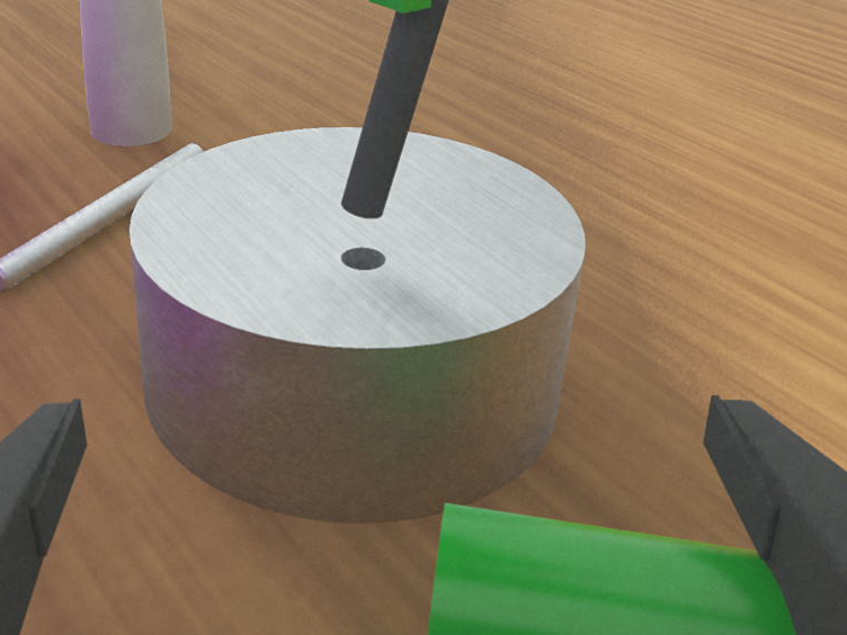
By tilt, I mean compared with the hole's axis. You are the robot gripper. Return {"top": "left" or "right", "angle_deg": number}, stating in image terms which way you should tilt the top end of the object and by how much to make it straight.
{"top": "left", "angle_deg": 13}
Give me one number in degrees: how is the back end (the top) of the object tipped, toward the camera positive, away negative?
-3°
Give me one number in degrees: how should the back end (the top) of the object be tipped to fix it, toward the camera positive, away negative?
+3°
